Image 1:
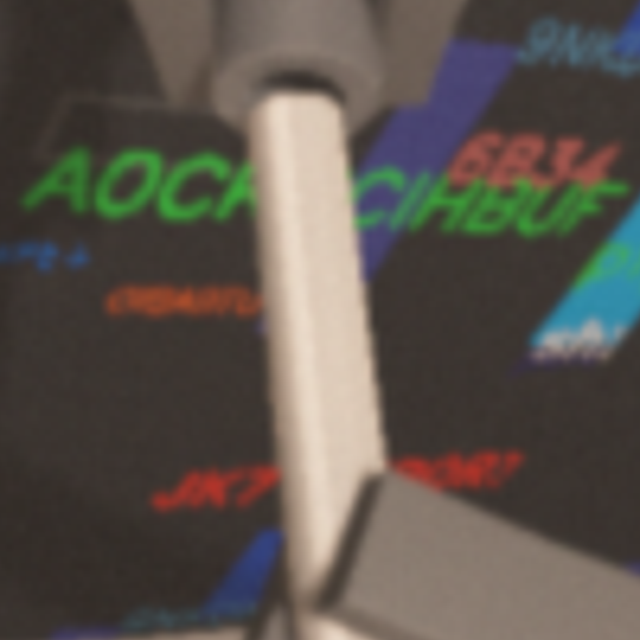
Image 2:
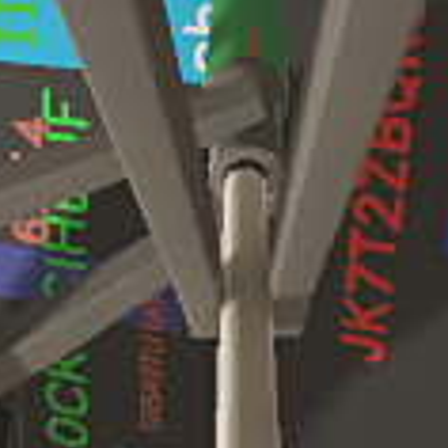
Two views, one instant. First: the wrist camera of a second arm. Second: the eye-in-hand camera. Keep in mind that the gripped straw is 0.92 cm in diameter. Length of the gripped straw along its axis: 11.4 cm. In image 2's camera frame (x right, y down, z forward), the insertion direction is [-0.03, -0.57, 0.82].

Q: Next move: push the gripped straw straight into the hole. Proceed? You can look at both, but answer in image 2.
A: No. Swing the gripped straw's tail end 7 deg away from the viewer, pivoting on its tip. Then slide it straight in.
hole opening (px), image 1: [295, 100]
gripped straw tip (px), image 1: [293, 118]
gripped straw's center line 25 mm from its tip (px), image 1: [318, 348]
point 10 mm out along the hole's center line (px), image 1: [294, 184]
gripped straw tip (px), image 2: [245, 186]
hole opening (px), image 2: [246, 179]
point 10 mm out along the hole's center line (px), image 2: [247, 202]
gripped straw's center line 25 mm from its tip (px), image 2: [245, 238]
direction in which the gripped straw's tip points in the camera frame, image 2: [-0.03, -0.47, 0.88]
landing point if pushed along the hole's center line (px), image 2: [245, 180]
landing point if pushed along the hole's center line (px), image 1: [293, 97]
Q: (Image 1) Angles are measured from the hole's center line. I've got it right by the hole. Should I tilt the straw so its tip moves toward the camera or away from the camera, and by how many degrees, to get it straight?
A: Tip away from the camera, 3°
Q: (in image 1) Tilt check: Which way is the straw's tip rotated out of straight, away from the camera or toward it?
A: The tip is rotated 3° toward the camera.
